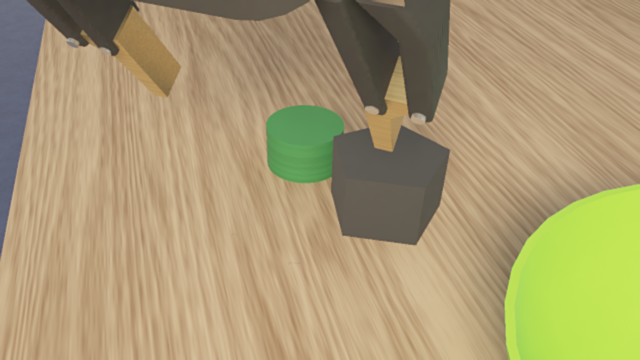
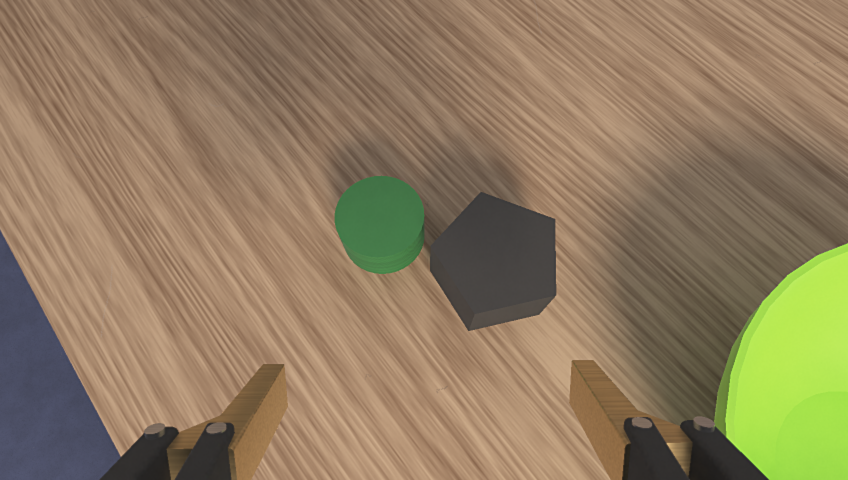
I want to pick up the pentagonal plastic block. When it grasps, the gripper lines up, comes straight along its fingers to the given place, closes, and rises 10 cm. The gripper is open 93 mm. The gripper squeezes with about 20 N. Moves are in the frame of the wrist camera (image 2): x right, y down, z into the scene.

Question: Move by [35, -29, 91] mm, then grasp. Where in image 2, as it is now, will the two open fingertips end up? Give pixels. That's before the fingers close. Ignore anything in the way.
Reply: [404, 276] and [585, 273]

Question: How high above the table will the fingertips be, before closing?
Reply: 21 mm

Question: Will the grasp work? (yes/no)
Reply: yes

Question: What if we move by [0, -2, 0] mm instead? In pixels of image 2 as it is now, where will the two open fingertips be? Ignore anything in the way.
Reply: [286, 380] and [570, 376]

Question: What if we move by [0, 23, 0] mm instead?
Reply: [286, 456] and [570, 452]
